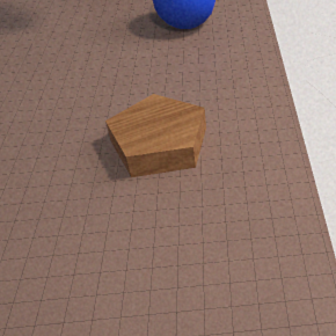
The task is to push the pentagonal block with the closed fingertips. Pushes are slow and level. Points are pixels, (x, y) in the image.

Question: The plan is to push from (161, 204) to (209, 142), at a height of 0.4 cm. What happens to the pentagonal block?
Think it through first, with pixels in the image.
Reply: In the image, it goes mostly up.
The center of mass is at (158, 134). Projected to the push's height, it's at (159, 139).
The push's line passes right of the center of mass.
Pushing up, right of the center of mass, turns it counterclockwise.
Answer: It slides, and turns counterclockwise by about 35° (seen from above).
